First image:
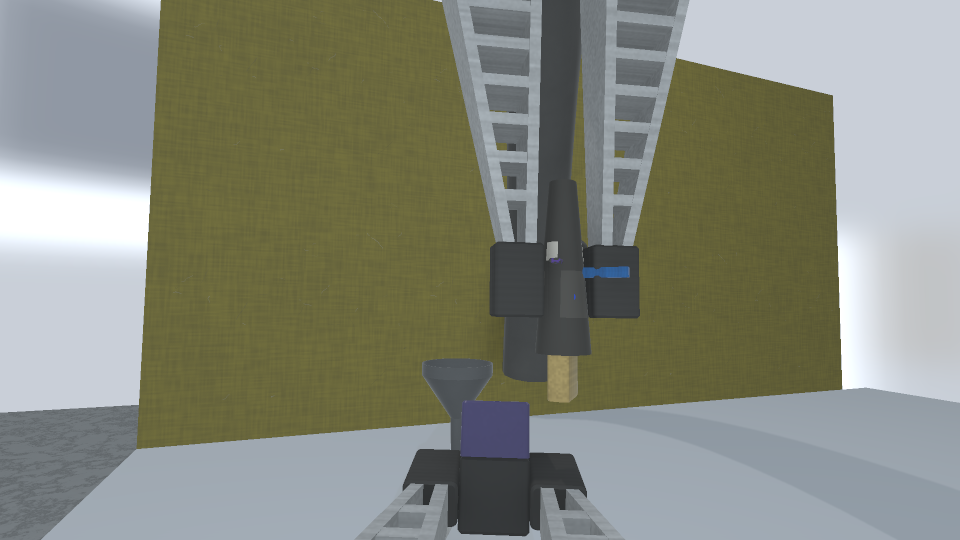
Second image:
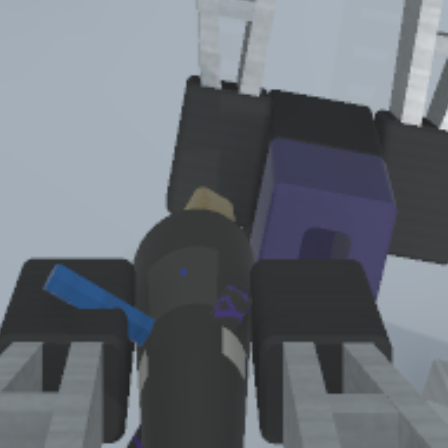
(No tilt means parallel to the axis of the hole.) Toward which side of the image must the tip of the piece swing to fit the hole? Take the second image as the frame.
Right
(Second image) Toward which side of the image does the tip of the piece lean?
Left
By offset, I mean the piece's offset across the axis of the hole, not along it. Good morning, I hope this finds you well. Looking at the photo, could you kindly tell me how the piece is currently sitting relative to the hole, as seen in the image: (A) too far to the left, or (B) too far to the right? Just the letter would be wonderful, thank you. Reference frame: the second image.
A
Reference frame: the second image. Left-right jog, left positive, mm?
-13 mm
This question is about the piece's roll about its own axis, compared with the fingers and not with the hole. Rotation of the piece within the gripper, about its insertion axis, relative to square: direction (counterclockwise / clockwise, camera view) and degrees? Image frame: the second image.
clockwise, 30.5°
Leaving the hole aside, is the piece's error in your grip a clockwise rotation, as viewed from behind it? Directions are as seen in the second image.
Yes
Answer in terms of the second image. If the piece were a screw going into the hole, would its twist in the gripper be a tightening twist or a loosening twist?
It would be a tightening twist of 30.5 degrees.
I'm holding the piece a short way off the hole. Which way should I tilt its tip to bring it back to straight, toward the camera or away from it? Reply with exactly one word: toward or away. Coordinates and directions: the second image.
toward
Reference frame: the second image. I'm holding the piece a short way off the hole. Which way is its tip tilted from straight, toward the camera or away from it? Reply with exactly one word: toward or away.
away
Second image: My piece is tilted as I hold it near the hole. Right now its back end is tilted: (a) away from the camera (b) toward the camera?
b
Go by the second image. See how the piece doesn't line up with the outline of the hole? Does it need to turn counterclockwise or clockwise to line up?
counterclockwise
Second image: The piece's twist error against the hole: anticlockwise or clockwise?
The twist error is clockwise.
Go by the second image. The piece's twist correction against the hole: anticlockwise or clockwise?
The twist correction is anticlockwise.
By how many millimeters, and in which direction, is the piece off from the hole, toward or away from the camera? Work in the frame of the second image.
6 mm toward the camera
